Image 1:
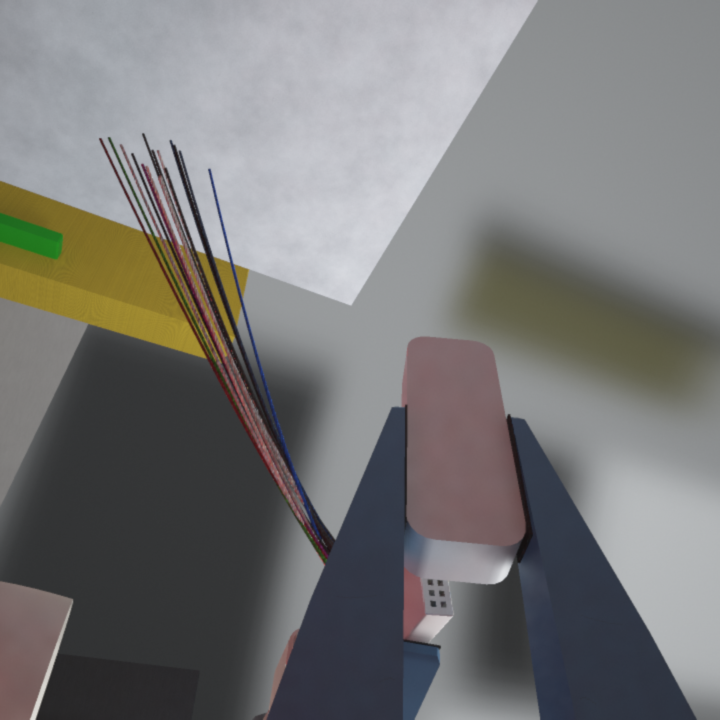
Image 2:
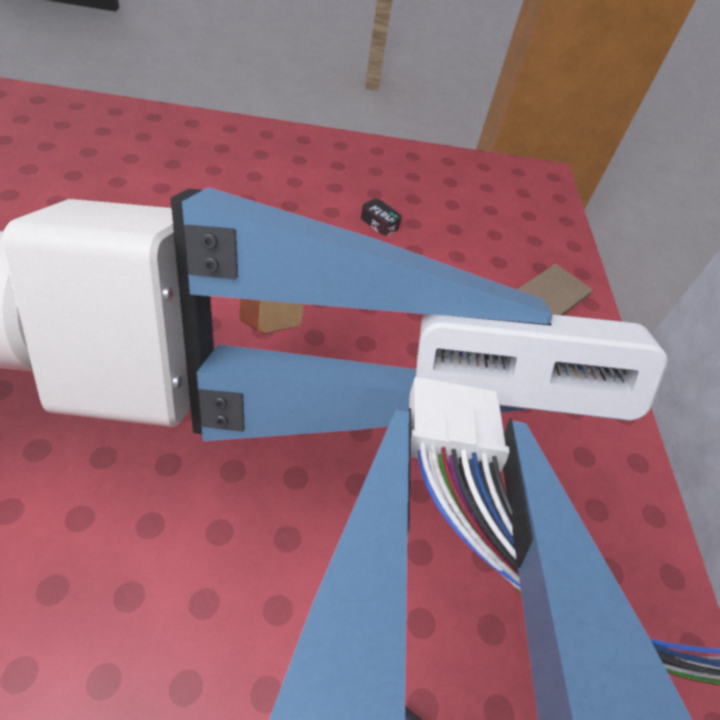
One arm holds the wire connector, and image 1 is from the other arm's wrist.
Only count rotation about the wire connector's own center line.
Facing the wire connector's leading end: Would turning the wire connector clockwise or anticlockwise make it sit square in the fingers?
Clockwise
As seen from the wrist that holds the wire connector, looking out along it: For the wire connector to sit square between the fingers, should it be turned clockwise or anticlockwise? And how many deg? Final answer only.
Anticlockwise, 6.0°
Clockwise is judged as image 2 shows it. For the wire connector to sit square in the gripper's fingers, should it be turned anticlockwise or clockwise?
Anticlockwise
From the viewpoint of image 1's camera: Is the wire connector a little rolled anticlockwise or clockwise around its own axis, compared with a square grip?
Anticlockwise
